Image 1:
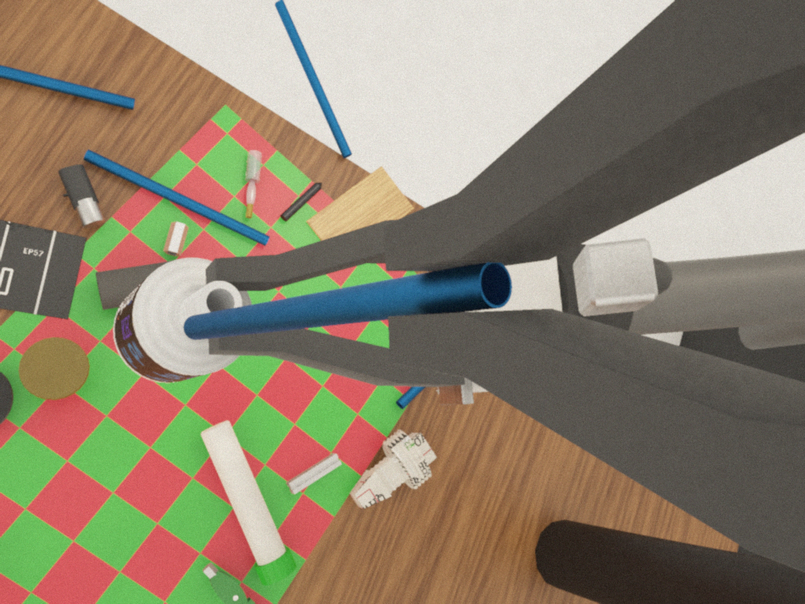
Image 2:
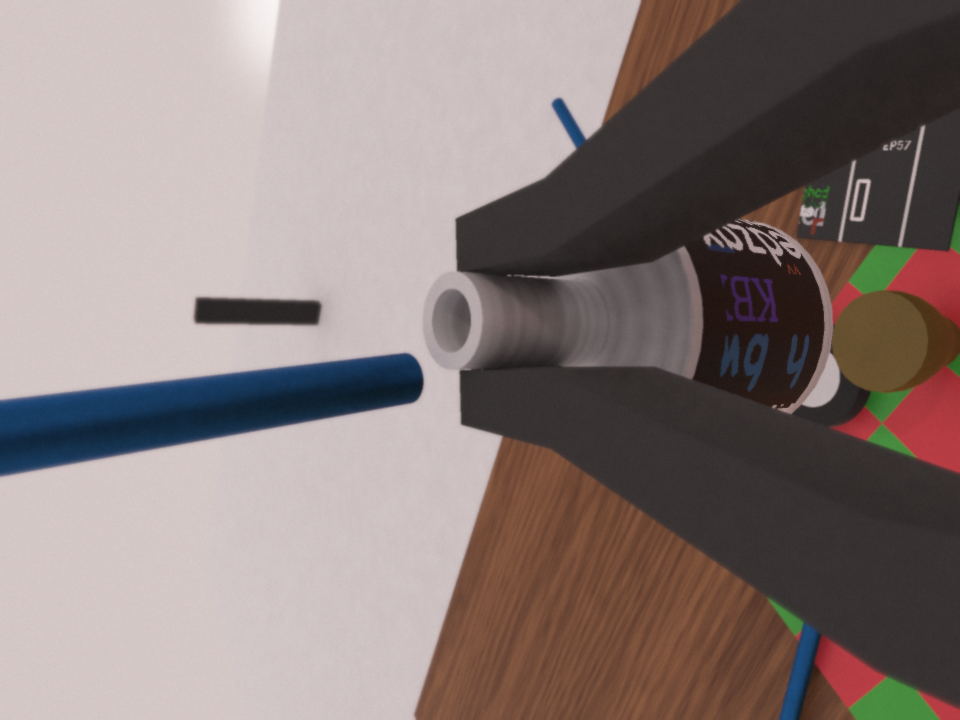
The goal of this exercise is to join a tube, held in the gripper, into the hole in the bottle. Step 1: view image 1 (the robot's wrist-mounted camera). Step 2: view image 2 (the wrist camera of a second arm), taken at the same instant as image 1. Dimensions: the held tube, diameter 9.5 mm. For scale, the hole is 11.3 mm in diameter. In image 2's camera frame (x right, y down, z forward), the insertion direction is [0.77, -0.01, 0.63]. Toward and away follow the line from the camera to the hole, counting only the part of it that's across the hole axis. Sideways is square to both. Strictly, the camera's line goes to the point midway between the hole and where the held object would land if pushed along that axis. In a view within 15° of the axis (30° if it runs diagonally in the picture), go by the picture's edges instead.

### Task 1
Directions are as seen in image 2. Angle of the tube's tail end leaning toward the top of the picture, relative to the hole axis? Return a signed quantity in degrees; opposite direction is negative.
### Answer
-5

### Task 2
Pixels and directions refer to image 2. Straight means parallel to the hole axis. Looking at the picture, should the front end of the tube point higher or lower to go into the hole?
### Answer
lower

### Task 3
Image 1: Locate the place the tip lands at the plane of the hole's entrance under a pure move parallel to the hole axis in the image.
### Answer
(194, 328)

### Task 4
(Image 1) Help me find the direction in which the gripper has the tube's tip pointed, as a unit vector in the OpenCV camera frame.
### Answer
[-0.63, 0.09, 0.77]

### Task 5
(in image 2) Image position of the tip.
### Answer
(406, 378)

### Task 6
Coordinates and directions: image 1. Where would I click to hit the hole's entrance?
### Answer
(220, 302)

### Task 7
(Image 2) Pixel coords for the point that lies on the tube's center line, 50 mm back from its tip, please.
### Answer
(130, 419)

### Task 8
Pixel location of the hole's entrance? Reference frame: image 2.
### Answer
(450, 320)

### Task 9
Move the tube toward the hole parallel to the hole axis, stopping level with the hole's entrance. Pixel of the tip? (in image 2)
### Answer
(416, 377)

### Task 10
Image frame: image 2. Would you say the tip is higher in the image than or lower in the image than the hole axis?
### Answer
lower

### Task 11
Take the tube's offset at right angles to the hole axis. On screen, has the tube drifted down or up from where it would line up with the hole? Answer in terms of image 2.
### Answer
Down

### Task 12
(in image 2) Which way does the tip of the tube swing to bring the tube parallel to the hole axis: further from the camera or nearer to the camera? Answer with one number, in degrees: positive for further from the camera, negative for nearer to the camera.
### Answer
-6

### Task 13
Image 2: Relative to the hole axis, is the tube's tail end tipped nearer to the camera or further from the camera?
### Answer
nearer

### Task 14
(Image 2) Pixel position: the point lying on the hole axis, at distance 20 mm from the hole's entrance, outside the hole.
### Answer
(350, 318)

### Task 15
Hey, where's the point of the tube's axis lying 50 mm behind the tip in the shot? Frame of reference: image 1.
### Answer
(255, 318)

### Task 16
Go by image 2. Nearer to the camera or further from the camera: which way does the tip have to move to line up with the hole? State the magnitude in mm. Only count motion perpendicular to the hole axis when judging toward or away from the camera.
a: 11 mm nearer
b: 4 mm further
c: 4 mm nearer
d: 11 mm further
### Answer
a

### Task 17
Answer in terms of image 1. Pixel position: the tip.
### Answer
(195, 327)

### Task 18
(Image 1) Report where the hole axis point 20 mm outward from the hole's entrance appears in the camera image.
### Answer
(237, 293)
